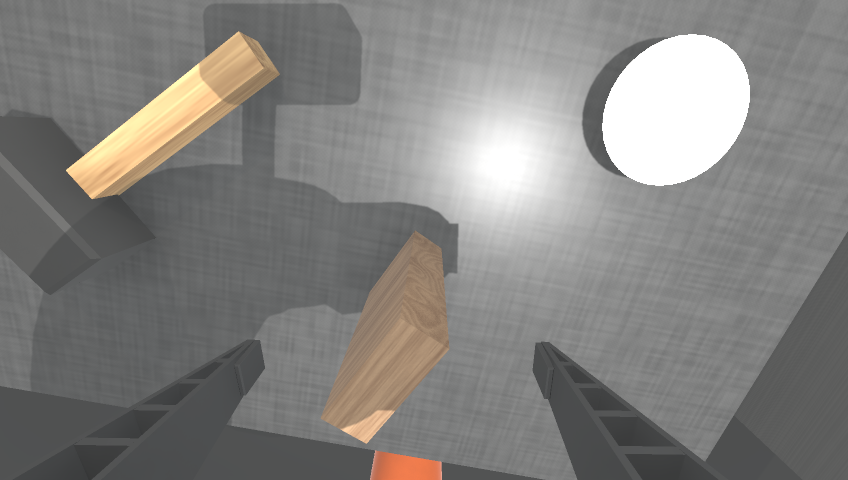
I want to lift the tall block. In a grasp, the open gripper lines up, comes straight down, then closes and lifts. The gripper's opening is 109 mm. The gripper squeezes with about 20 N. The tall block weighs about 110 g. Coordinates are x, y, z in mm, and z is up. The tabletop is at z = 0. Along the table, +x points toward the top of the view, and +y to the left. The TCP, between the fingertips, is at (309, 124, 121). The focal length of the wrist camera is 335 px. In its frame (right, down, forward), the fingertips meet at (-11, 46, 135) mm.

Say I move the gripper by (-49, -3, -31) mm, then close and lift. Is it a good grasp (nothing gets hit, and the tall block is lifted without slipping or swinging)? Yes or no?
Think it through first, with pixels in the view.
Open fingertips: (310, 394) and (513, 397)
Their height above the table: 90 mm
Way in: clear.
The fingers overlap it by 31 mm from their tips.
They only catch its edge, so the first finger pushes it aside.
Answer: No
